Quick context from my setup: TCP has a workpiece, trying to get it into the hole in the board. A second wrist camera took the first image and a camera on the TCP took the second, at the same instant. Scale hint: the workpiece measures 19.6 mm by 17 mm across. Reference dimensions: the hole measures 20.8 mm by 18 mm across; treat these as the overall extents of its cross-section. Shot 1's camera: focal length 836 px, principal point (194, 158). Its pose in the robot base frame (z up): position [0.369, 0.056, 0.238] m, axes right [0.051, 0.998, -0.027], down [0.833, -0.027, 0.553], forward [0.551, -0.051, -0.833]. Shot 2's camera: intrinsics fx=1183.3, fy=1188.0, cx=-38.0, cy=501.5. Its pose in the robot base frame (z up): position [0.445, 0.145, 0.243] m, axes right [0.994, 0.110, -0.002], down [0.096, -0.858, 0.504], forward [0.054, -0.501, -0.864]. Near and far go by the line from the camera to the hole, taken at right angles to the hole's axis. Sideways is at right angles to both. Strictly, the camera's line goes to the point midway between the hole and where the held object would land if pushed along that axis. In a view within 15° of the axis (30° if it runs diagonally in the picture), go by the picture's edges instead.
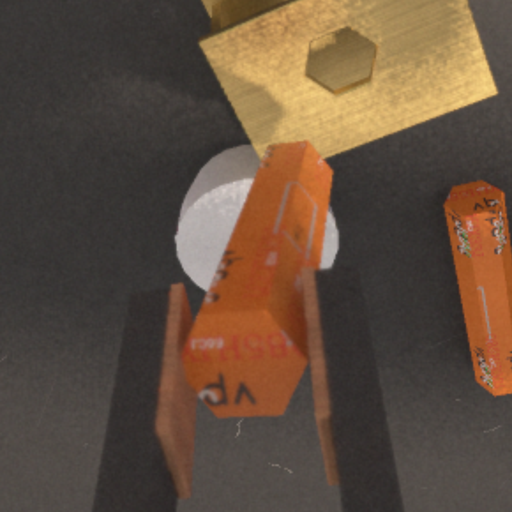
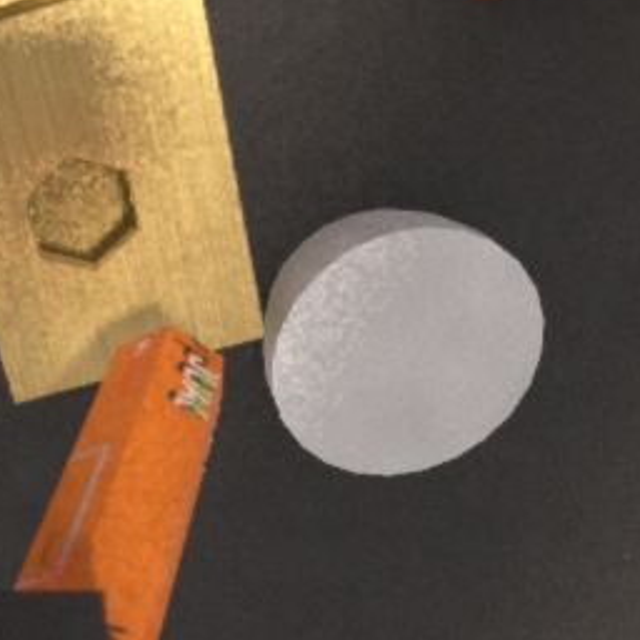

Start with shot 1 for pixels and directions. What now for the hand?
Swing the workpiece's tail end 6 deg right and 18 deg to the far side, pivoting on its tip. Roll it 14 deg counterclockwise, as seen from its tail end. Move the workpiece 18 mm right and 10 mm to the near side. Then push it straight in.
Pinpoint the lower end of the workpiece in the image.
(292, 175)
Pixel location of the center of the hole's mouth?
(341, 62)
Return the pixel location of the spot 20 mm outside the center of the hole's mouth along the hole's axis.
(351, 99)
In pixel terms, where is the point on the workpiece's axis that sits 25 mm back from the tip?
(283, 210)
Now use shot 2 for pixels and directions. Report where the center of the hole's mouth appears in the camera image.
(83, 215)
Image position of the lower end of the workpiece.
(168, 378)
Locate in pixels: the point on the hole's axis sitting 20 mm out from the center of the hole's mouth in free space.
(94, 251)
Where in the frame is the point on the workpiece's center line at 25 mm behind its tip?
(138, 465)
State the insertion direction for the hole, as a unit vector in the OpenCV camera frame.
[0.00, -0.50, 0.86]
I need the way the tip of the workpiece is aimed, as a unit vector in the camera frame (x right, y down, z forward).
[0.31, -0.58, 0.75]
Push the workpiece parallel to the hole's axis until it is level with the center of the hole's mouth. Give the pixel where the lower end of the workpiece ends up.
(142, 304)
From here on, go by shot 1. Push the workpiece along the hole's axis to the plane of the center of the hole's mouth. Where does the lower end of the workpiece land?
(284, 107)
